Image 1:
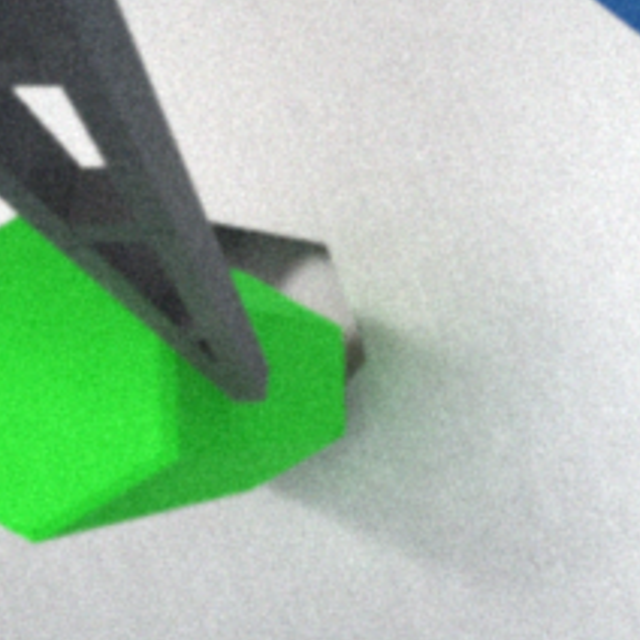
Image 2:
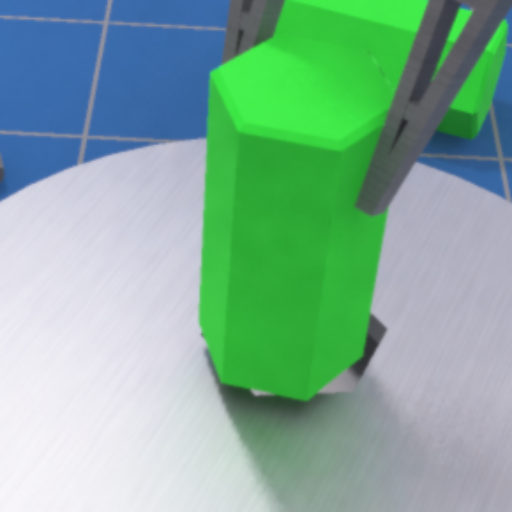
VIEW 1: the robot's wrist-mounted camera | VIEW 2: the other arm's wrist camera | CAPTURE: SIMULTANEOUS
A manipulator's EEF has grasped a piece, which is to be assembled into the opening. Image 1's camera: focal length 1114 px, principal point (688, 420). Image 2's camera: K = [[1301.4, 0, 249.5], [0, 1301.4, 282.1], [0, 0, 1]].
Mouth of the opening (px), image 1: (246, 336)
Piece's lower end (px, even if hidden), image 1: (252, 382)
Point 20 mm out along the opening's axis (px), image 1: (193, 329)
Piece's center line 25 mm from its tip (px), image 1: (185, 381)
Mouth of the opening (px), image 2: (294, 331)
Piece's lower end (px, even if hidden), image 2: (279, 342)
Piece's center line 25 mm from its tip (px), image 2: (289, 252)
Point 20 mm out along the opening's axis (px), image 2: (302, 261)
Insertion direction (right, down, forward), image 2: [-0.05, 0.72, 0.69]
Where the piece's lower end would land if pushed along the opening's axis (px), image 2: (278, 355)
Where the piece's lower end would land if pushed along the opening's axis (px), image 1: (261, 382)
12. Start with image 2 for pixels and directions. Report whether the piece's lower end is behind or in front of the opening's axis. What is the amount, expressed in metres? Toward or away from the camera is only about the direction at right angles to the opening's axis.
0.0073 m in front
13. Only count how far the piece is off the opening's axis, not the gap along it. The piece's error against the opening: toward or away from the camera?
Toward
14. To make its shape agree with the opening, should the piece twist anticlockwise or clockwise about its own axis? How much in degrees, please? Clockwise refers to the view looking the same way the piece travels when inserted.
18 degrees anticlockwise
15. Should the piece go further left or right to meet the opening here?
right
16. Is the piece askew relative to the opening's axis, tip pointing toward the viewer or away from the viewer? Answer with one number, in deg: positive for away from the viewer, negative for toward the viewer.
0
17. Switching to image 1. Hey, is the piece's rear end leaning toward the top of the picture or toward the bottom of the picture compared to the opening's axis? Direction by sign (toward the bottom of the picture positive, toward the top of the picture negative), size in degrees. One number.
0
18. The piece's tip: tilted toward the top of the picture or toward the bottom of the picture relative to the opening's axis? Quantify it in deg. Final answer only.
0 degrees
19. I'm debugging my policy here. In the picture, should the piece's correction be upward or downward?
Upward
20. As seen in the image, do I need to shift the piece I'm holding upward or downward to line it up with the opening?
upward
